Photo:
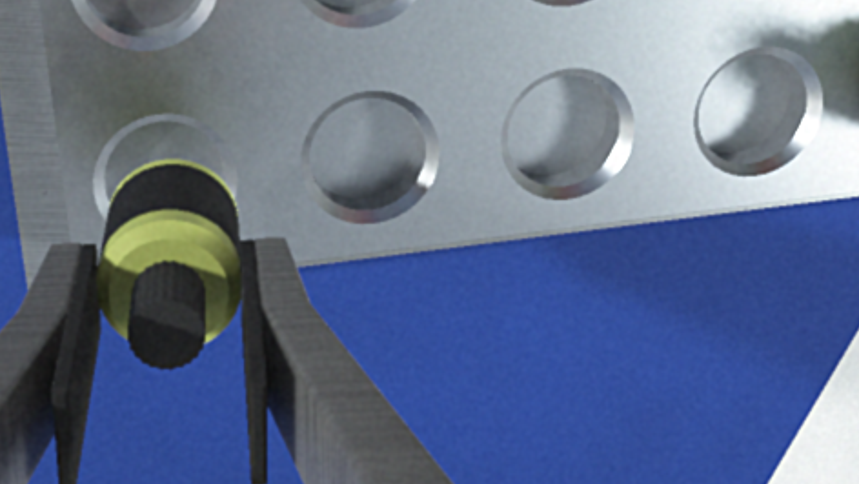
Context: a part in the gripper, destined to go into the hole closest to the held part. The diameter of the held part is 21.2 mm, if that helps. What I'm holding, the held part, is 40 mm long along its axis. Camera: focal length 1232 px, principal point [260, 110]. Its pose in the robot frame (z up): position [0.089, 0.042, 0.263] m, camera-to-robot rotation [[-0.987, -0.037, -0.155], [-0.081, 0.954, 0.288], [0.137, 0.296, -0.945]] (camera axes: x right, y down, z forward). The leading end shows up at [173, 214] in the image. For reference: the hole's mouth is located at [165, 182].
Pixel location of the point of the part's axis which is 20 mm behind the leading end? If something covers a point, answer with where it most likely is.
[170, 268]

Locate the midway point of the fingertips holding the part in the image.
[170, 284]

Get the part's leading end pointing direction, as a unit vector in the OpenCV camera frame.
[-0.04, -0.33, 0.94]

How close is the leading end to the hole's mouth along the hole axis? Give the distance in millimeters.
23 mm

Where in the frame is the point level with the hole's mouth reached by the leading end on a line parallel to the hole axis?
[164, 167]

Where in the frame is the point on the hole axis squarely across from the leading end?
[174, 231]

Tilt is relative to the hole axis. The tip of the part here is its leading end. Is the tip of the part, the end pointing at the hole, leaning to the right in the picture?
Yes

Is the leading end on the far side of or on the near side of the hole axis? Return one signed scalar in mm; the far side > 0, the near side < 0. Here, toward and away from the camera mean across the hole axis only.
-3

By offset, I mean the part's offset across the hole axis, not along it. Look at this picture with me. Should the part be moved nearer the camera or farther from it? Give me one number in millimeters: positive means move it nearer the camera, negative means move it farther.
-3 mm

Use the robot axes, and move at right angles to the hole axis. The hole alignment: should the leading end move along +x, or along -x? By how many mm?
0 mm

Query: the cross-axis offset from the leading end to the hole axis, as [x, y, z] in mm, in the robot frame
[-0.4, 2.9, 0.0]

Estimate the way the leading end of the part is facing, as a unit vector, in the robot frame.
[-0.09, -0.04, -1.00]

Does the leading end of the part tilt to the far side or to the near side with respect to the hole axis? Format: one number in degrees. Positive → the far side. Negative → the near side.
-1

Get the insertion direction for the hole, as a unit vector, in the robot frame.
[0.00, 0.00, -1.00]

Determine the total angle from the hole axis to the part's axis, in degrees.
6°
